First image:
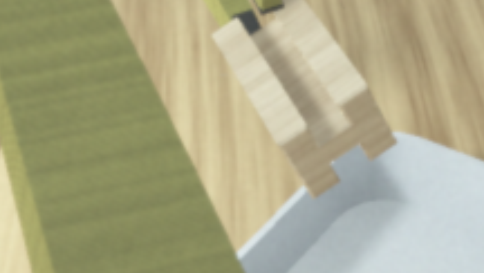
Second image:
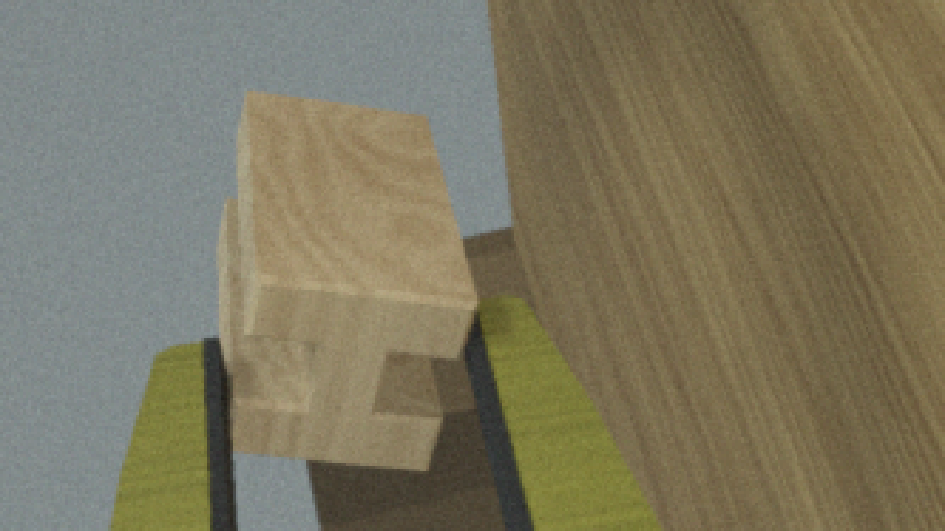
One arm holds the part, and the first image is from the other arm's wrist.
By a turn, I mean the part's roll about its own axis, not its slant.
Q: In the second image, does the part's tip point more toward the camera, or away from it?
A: away
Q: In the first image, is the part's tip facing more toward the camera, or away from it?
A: toward
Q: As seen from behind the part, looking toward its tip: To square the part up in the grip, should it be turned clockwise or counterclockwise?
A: counterclockwise
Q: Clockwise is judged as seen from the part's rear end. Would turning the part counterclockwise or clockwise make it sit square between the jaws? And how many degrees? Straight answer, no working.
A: 18° counterclockwise
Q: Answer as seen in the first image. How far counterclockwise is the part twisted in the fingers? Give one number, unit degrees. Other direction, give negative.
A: +18
